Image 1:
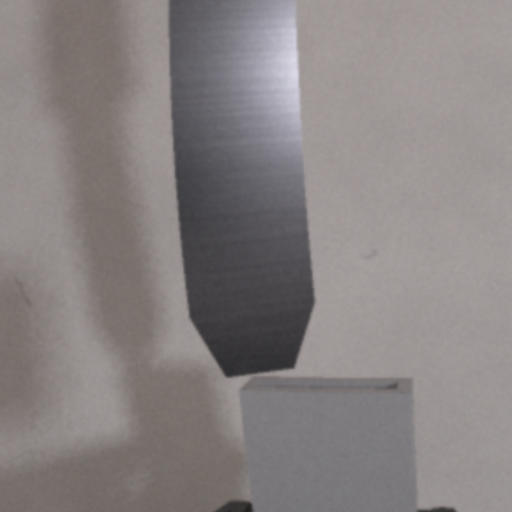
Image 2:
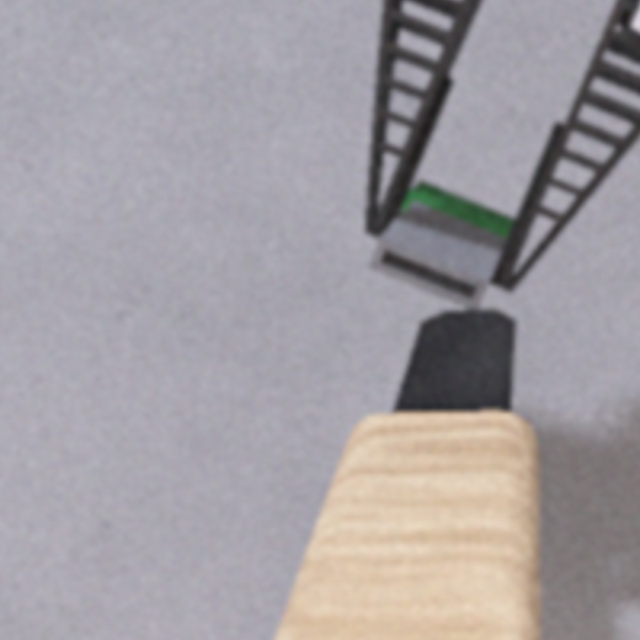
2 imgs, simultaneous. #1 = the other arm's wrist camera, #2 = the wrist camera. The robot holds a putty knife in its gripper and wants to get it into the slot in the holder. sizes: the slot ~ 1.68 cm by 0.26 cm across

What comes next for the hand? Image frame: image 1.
Swing the putty knife's tail end 3° right, pivoting on its tip. Twist it 23° clockwise, as seen from its tail end. Shift the putty knife 8.0 mm right and 5.2 mm closer to the camera. Then guide it straight in.
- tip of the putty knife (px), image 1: (260, 372)
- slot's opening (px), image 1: (326, 384)
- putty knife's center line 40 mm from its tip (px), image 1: (232, 45)
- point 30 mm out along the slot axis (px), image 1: (317, 125)
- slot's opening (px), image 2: (428, 274)
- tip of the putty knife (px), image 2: (471, 311)
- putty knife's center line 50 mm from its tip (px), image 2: (451, 416)
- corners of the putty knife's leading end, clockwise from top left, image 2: (445, 309), (496, 308), (496, 312), (445, 313)
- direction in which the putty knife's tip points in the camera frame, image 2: [-0.08, -0.26, 0.96]
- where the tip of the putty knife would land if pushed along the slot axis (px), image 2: (471, 310)
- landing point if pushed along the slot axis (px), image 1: (260, 375)
